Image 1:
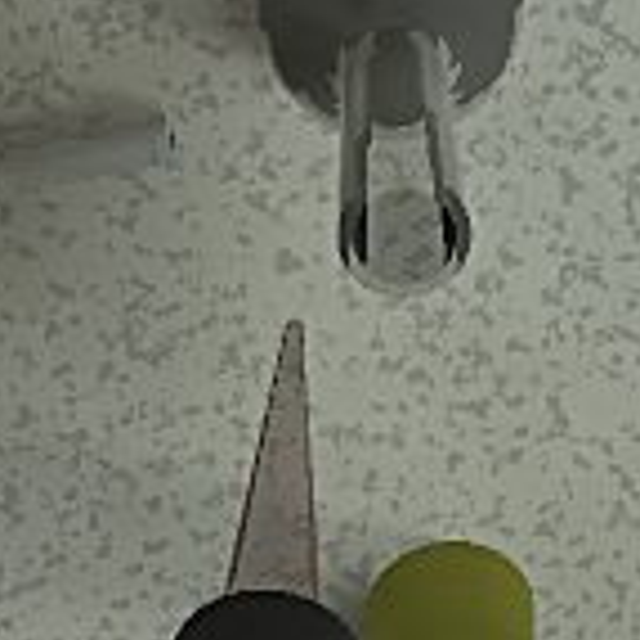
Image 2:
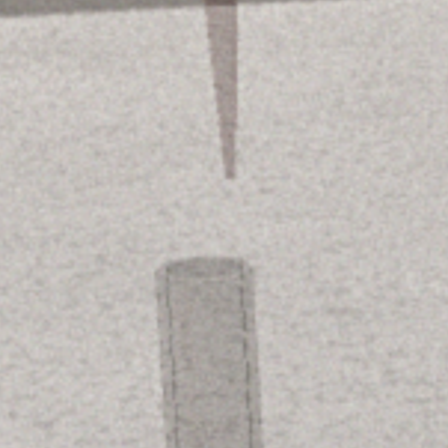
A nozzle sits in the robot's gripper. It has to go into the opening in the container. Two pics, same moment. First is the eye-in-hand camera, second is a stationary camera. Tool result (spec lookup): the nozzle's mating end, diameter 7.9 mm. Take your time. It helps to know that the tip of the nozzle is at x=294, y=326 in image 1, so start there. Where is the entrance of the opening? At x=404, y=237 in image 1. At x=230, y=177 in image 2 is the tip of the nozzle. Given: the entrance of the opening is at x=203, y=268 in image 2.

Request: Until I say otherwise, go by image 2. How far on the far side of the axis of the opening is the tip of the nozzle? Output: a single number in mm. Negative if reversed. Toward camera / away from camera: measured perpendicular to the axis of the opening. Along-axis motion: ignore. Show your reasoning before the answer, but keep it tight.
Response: Image 2: leading end at x=230, y=177, opening at x=203, y=268
Image 1: leading end at x=294, y=326, opening at x=404, y=237
Let g be the gap along the axis, d the offset away from image 2's camera, and s the offset to the right in image 2
s ≈ 4.5 mm
In image 2 it looks 12.2 mm out along the axis: 0.96 g + 0.28 d = 12.2
In image 1 it looks -11.0 mm across the axis (right is positive): 0.97 d - 0.24 s = -11.0
Solving: g = 15.7 mm, d = -10.2 mm
Final answer: -10.2

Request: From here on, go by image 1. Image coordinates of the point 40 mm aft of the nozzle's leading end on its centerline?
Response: x=276, y=550

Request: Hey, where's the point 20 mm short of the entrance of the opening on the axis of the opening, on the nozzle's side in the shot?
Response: x=409, y=320

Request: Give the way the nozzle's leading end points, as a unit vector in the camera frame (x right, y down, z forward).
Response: [0.02, -0.24, 0.97]

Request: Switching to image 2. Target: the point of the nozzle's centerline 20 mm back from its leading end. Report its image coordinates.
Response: x=222, y=34

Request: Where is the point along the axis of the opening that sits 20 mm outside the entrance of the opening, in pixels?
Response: x=195, y=130

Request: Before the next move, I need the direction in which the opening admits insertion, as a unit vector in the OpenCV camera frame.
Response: [0.07, 0.98, 0.20]

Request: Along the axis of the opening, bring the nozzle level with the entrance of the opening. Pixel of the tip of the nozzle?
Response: x=237, y=286

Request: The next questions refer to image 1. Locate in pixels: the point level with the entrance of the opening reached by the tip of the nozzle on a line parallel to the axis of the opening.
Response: x=299, y=261

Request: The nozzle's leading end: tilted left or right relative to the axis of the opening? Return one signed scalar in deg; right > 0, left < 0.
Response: 0
